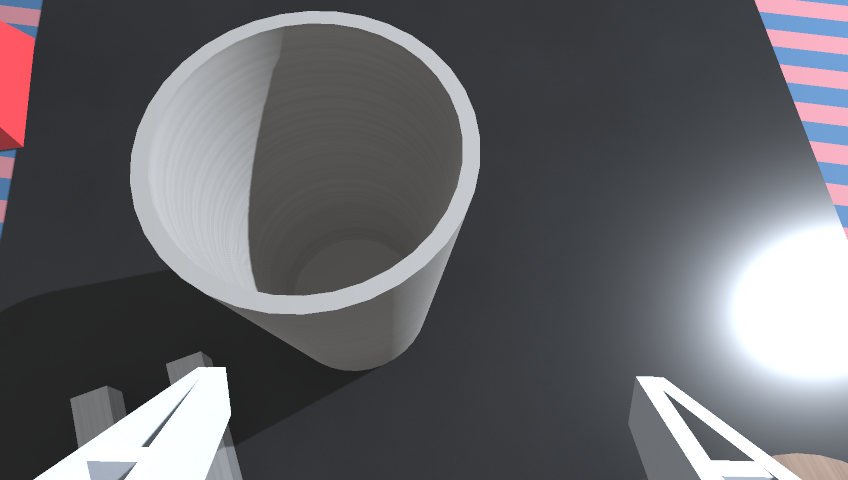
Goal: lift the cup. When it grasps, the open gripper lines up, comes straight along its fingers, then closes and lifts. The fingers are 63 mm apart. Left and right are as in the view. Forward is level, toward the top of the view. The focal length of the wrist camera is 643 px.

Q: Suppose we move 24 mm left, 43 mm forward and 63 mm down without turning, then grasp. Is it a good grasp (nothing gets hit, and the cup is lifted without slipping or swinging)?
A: Yes.

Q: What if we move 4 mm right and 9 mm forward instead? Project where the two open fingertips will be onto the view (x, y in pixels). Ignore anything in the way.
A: (259, 334) and (649, 342)
